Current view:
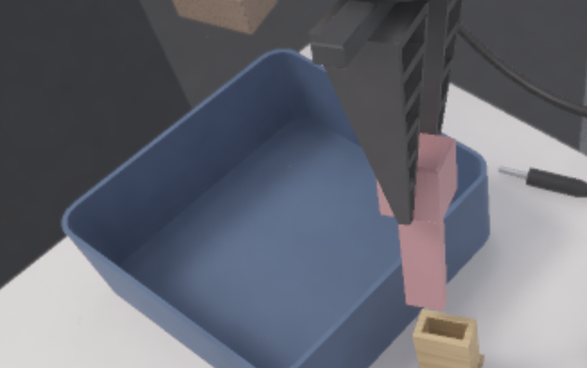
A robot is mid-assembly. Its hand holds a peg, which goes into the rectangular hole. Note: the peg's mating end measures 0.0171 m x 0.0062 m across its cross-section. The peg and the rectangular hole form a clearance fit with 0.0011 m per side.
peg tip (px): (426, 302)
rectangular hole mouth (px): (444, 327)
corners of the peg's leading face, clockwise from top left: (410, 295), (447, 301), (443, 310), (406, 304)
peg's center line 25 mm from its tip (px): (423, 259)
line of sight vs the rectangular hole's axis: 32°
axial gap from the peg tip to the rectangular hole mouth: 12.6 mm
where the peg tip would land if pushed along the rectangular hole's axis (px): (429, 318)
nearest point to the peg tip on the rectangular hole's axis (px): (442, 312)
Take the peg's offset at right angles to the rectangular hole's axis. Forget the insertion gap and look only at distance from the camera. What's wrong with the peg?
Too far from the camera.
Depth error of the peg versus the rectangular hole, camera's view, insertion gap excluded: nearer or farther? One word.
farther
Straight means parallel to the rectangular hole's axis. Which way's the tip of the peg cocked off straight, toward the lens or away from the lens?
Toward
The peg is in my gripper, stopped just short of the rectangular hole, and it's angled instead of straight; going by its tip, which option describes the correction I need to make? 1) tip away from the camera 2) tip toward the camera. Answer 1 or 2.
1
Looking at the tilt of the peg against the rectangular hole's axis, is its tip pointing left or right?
left
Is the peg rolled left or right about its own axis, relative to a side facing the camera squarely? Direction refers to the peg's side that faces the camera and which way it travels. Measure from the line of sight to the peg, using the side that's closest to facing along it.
left
